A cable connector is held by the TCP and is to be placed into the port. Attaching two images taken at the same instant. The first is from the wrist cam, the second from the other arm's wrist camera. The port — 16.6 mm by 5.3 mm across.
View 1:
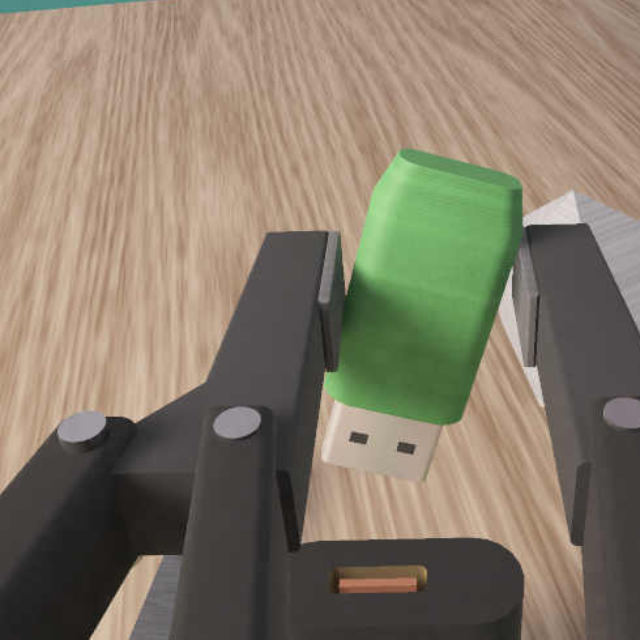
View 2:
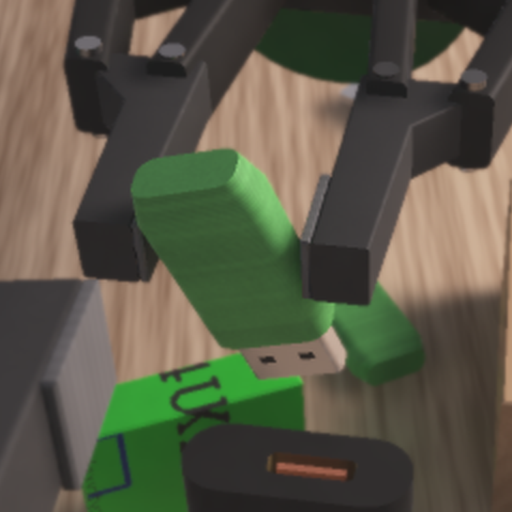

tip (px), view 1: [373, 464]
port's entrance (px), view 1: [377, 579]
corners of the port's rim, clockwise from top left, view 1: [329, 567], [426, 565], [426, 591], [327, 593]
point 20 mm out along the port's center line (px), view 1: [370, 497]
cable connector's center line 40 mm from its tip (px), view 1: [444, 224]
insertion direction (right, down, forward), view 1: [0.03, 0.83, 0.56]
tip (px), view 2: [301, 365]
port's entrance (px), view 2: [311, 466]
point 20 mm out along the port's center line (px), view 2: [307, 390]
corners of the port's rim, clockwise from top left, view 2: [270, 451], [357, 461], [353, 482], [264, 471]
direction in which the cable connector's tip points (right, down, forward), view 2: [0.29, 0.59, 0.75]
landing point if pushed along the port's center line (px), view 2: [306, 468]
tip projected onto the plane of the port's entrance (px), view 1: [382, 575]
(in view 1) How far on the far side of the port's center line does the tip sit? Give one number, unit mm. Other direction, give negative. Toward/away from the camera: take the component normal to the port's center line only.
1
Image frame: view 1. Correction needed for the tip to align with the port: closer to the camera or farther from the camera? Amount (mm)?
closer, 1 mm
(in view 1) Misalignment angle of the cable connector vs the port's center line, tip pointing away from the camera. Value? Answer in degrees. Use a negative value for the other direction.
-10
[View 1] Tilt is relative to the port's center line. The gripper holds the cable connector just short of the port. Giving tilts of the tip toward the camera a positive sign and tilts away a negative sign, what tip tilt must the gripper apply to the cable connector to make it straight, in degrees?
-10°
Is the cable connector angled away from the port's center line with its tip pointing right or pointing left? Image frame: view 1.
left
